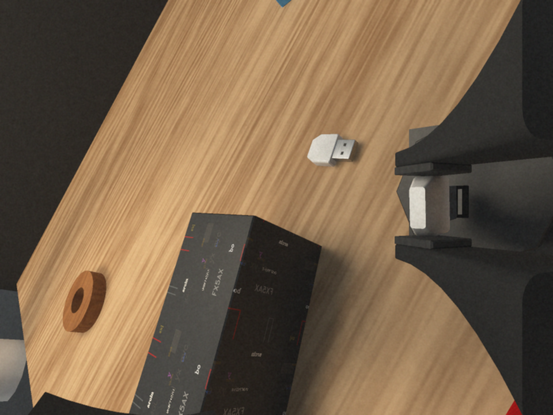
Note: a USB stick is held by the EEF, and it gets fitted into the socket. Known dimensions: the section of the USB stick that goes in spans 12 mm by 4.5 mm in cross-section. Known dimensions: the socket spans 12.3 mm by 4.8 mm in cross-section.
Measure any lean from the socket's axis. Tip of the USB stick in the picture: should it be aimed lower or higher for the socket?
lower

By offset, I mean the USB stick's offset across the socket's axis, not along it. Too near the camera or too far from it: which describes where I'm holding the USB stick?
Too far from it.
